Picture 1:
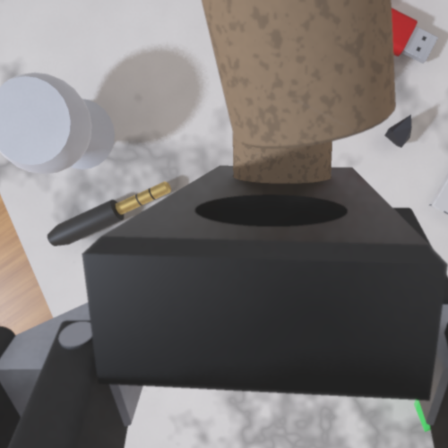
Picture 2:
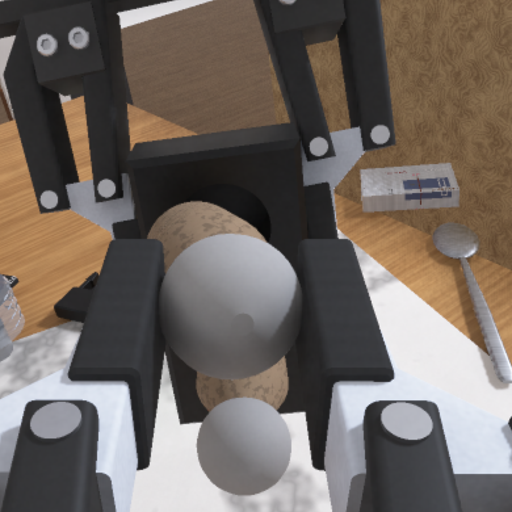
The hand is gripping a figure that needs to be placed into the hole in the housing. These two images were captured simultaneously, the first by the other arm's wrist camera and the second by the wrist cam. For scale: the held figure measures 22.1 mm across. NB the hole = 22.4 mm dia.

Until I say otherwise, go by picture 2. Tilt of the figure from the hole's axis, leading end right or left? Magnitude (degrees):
left, 7 degrees

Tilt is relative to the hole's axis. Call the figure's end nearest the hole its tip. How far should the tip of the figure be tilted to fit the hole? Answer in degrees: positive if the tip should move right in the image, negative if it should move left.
+7°

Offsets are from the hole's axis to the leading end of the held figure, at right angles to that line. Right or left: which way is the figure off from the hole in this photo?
It's off to the left.

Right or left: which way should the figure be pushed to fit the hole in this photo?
It should be pushed to the right.

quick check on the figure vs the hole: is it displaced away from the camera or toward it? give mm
away from the camera, 0.8 mm

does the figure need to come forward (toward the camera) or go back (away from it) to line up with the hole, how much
forward, 0.8 mm

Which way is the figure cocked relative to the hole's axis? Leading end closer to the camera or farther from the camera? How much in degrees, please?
farther, 16 degrees

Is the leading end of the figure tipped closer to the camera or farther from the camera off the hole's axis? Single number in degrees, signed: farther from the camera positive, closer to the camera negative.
16
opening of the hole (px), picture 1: (271,207)
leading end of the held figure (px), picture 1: (312,121)
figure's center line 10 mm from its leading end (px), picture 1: (301,42)
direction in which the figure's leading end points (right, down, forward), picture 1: [0.19, 0.85, 0.49]
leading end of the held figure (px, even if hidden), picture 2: (196,252)
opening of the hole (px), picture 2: (223,229)
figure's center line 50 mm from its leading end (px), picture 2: (230,305)
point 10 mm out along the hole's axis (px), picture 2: (222,246)
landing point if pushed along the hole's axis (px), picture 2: (199,231)
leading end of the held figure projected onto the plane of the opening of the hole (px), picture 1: (309,209)

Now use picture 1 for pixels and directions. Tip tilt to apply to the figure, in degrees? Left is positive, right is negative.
+11°

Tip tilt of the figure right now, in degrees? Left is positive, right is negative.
-11°
